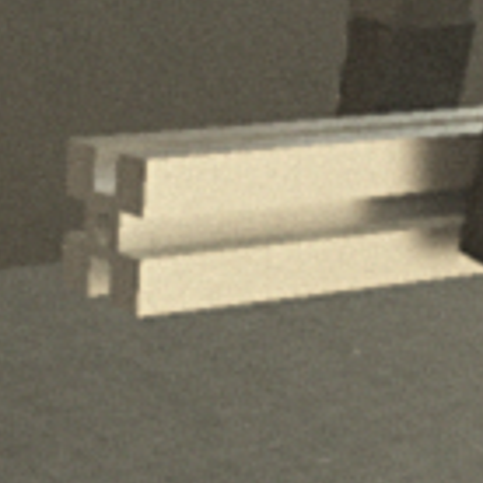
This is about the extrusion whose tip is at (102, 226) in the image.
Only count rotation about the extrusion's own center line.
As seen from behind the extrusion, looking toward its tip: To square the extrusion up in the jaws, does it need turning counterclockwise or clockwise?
Counterclockwise
